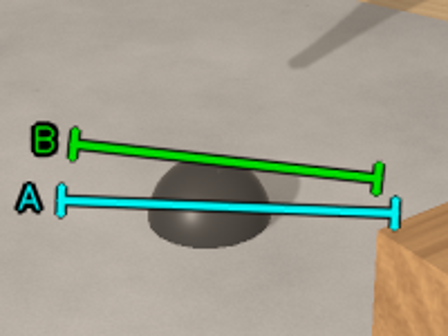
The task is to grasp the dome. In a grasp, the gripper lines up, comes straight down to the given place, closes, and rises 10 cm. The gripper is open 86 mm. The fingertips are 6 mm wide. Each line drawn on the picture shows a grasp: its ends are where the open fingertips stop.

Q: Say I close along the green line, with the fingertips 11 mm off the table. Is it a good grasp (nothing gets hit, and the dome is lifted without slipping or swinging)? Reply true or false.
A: false
